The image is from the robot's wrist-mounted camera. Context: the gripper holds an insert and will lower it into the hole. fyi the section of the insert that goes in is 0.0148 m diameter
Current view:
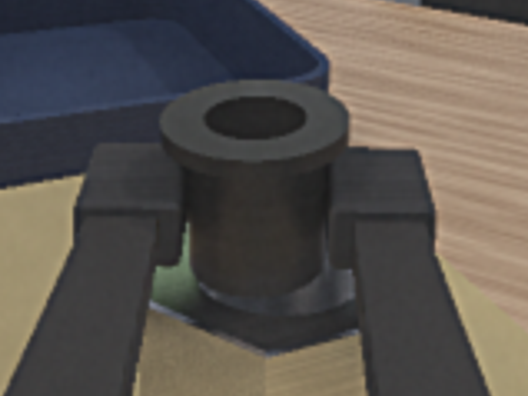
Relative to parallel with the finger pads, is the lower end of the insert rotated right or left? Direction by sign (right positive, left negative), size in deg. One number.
2

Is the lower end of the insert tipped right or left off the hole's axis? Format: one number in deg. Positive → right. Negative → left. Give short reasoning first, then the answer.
Lower end at (257, 259)
10 mm back along its center line: (256, 176)
If it were straight, that would be at (259, 175)
The difference has a component of 2.7 px left
At about 9.36 px/mm, that's 2.7 / 9.36 = 0.3 mm
Its tail end leans asin(0.3 / 10) = 2° that way, so its lower end points right
=> 2

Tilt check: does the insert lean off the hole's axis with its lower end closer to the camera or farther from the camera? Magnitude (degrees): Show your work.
If it were straight, the insert would be seen about 60° from end-on
It's seen about 59° from end-on
Its tail end leans 60 - 59 = 1° closer to the camera, so its lower end points farther from the camera
=> Farther, 1°

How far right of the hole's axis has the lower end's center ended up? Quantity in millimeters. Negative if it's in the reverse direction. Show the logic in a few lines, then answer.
Lower end at (257, 259), hole at (281, 266)
Gap along the axis ≈ 1.6 mm
Pushed straight in, it lands at (257, 272)
Its miss has a component of 23.8 px left
Scale that way ≈ 9.09 px/mm
Offset = 23.8 / 9.09 = 2.6 mm
=> -2.6

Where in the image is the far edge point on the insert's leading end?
(258, 225)

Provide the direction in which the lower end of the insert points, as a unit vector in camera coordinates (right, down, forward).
[0.00, 0.96, 0.28]

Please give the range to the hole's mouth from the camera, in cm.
13.6 cm

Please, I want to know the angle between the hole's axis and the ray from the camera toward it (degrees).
59°

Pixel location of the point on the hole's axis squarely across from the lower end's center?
(281, 253)
